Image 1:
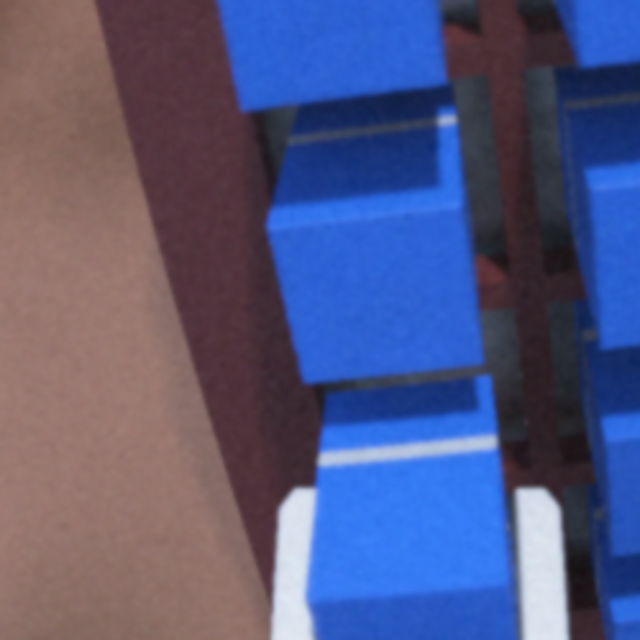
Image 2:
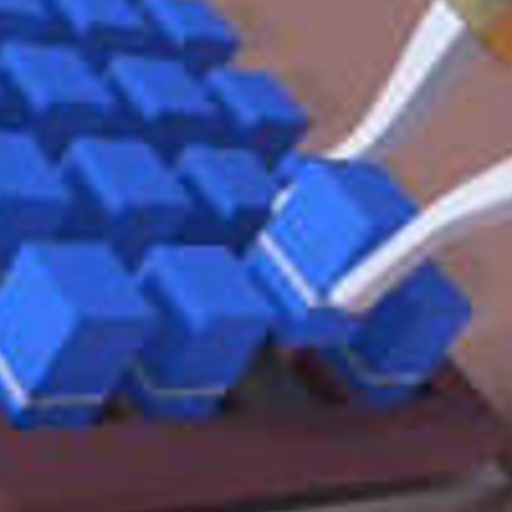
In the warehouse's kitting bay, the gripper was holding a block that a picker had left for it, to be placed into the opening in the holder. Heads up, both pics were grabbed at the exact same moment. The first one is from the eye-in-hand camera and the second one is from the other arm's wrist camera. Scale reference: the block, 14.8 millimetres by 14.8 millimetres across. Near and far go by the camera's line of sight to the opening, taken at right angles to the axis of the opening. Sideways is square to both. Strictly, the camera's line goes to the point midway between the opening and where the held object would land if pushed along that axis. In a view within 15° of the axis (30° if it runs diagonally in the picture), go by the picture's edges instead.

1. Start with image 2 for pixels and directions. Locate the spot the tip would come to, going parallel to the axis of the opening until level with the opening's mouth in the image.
(255, 357)

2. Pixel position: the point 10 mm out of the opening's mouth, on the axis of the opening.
(301, 313)

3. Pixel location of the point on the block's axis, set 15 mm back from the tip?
(338, 241)

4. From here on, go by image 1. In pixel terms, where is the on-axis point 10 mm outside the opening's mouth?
(421, 469)

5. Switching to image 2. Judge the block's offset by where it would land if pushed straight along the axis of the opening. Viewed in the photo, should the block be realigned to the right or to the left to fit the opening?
Right

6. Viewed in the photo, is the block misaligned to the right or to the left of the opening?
Left

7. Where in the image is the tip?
(288, 311)

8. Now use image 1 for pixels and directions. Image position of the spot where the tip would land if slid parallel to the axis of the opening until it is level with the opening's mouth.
(419, 380)

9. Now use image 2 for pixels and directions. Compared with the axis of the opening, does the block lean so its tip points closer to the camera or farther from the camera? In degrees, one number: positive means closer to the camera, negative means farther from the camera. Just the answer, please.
0

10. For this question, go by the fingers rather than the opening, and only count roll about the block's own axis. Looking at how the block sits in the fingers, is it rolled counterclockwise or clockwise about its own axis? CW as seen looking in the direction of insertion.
counterclockwise

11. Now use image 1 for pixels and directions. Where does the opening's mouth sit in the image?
(421, 404)

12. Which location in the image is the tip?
(419, 445)

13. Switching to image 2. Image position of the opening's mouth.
(269, 358)

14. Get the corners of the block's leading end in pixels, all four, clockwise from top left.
(230, 278), (293, 278), (345, 344), (282, 347)

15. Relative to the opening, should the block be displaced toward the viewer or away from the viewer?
Away from the viewer
